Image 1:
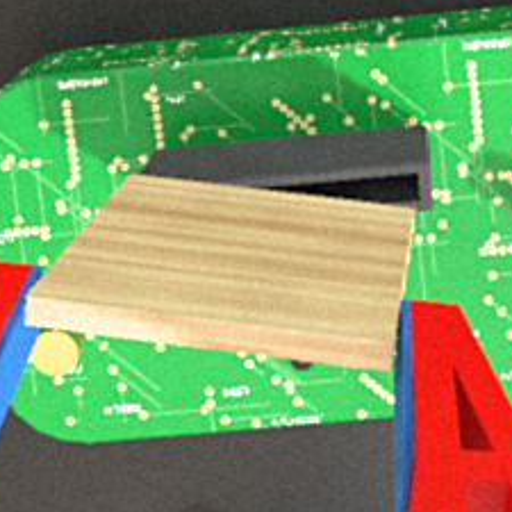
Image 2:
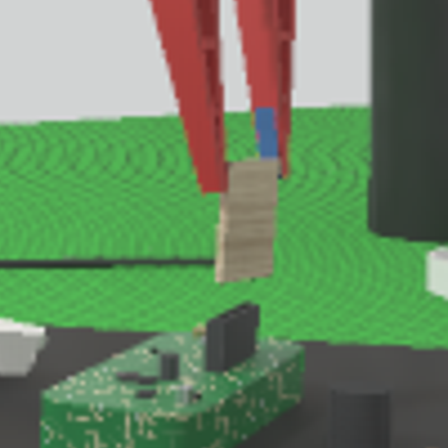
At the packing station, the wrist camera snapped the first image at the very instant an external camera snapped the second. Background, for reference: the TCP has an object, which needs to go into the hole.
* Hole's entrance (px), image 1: x=281, y=199
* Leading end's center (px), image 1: x=270, y=201
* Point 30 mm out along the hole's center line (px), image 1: x=255, y=291
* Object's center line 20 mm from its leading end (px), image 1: x=242, y=260
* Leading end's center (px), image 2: x=243, y=279
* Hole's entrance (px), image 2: x=233, y=311
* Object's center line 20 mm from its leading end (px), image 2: x=247, y=218
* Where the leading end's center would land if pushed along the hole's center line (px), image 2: x=242, y=312
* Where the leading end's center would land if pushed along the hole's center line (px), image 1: x=279, y=173

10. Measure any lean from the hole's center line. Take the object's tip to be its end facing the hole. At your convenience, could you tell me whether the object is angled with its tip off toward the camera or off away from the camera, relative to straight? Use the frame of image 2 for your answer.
Toward

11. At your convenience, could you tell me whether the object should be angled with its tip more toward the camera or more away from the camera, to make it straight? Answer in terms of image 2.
Away

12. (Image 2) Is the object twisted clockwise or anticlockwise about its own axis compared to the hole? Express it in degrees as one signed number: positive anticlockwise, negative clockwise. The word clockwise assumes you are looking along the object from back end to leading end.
-11.5

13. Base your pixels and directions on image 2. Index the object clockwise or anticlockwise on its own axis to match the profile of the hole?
Anticlockwise

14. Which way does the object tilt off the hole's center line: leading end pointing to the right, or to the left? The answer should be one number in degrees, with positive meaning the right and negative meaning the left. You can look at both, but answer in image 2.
-1.9

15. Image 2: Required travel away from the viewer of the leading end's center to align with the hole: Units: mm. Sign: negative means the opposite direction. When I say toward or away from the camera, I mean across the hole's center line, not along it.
1

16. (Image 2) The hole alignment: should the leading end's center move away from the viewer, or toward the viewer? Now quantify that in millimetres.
Away, 1 mm

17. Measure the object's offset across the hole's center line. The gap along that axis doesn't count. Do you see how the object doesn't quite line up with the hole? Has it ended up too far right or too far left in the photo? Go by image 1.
It's ended up too far left.

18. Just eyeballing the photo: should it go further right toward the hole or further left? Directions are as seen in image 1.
It should go further right.

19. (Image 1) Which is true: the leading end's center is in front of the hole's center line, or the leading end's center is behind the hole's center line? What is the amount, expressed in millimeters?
In front, 3 mm

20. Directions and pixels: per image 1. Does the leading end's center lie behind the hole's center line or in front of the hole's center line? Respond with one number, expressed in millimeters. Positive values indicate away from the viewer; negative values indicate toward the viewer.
-3
